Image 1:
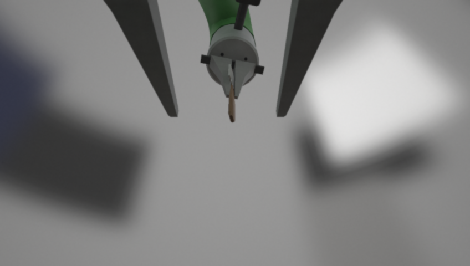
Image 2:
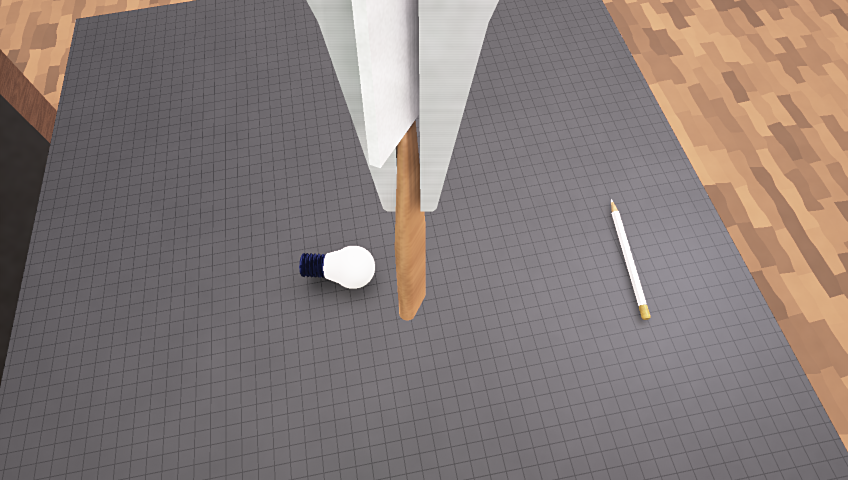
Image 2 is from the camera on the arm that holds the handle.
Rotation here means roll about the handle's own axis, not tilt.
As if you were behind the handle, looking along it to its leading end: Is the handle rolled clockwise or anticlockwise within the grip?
Clockwise

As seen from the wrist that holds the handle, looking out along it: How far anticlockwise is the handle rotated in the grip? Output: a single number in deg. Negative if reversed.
-24

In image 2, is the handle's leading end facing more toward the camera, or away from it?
Away

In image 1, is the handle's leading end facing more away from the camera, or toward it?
Toward
